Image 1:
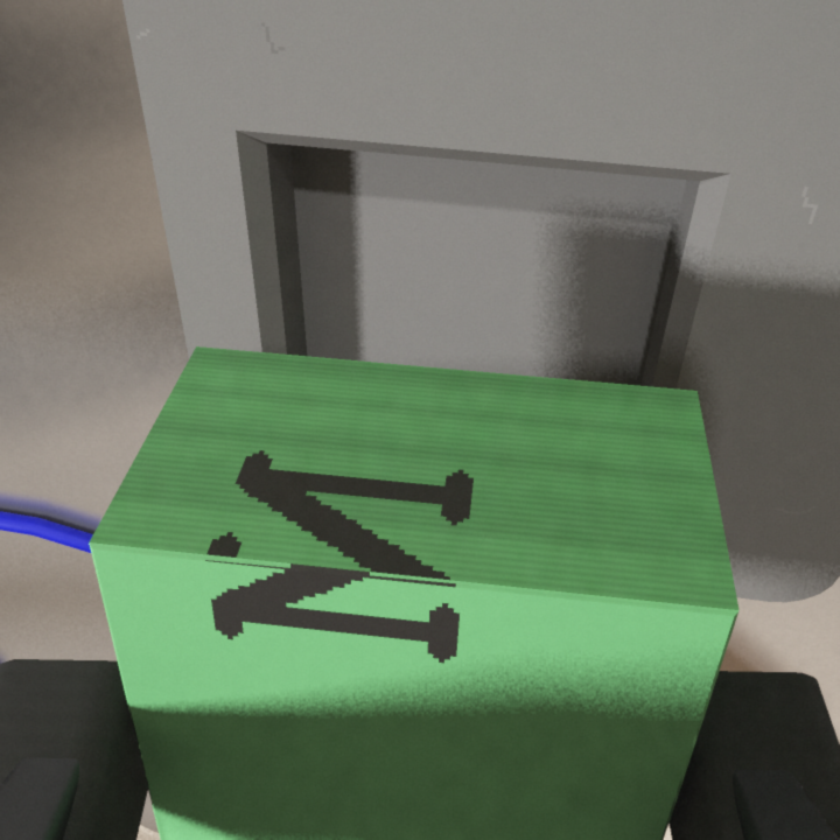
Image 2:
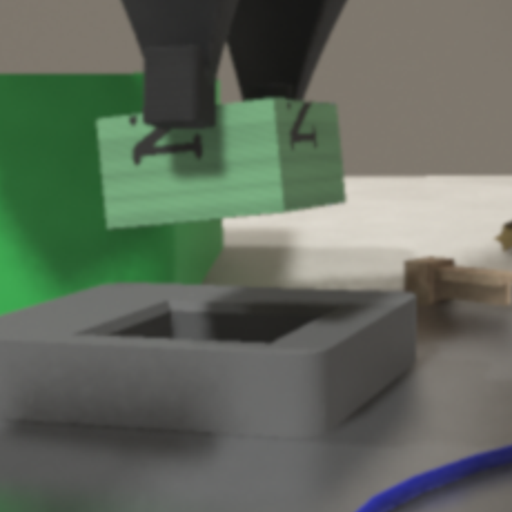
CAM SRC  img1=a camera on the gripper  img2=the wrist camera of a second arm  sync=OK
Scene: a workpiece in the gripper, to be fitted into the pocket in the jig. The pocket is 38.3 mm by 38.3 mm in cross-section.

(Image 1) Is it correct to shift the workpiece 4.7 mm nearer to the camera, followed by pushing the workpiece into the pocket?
Not yet. Swing the workpiece's tail end 6 degrees further from the camera, pivoting on its leading end. Then make that move, and slide it straight in.
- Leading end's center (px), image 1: (433, 546)
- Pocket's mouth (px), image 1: (465, 346)
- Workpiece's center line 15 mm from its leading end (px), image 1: (412, 688)
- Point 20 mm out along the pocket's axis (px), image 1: (437, 492)
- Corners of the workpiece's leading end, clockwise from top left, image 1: (197, 344), (696, 388), (619, 706), (237, 663)
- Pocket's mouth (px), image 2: (214, 319)
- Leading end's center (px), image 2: (232, 215)
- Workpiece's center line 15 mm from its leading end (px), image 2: (225, 144)
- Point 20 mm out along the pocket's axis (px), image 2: (212, 225)
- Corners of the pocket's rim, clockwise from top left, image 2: (85, 333), (171, 301), (329, 307), (264, 341)
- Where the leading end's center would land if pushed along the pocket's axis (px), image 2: (234, 320)
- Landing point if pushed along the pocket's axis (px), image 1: (463, 382)
